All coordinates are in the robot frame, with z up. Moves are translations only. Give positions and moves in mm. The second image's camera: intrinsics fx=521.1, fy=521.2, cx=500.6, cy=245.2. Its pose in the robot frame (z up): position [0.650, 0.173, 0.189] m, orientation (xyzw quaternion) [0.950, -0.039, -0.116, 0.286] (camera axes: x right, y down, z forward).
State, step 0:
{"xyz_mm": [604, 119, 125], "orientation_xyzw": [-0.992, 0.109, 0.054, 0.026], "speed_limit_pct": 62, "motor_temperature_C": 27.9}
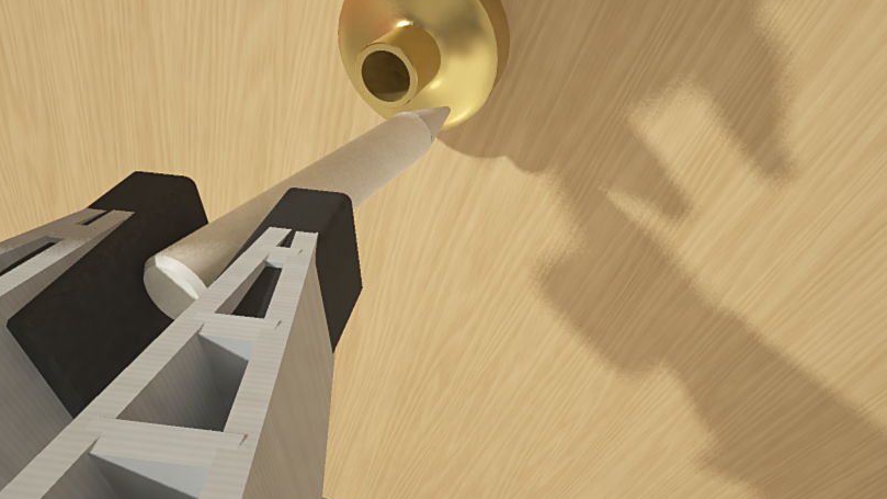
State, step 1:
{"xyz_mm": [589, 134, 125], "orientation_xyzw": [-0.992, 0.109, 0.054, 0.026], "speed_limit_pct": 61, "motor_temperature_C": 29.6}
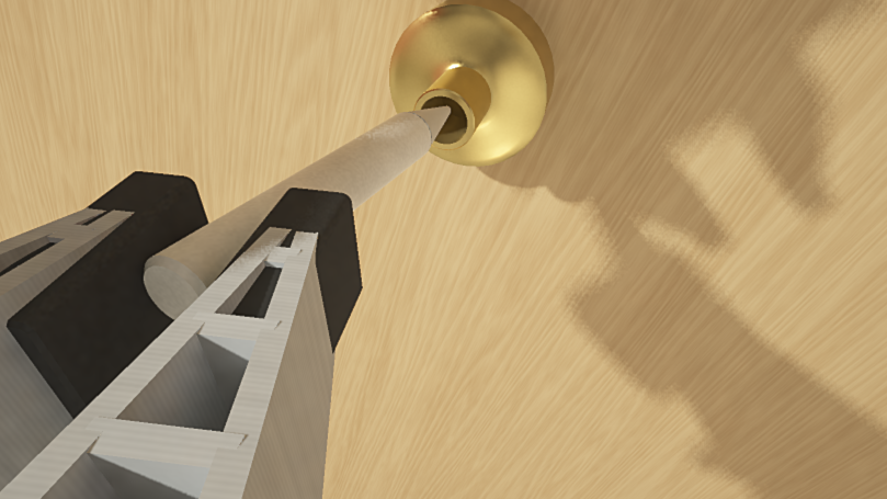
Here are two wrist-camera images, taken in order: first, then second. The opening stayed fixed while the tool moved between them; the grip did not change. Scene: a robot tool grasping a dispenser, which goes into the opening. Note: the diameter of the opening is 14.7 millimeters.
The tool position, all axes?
[589, 134, 125]
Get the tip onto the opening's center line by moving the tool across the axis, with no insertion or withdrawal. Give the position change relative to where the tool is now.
[-3, -4, 0]
